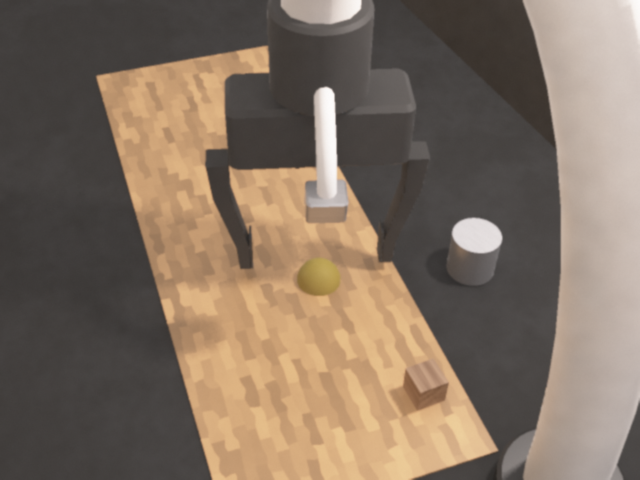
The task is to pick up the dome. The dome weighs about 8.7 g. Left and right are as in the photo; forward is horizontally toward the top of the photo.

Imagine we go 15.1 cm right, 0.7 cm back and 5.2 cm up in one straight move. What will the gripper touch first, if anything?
The solid steel cylinder
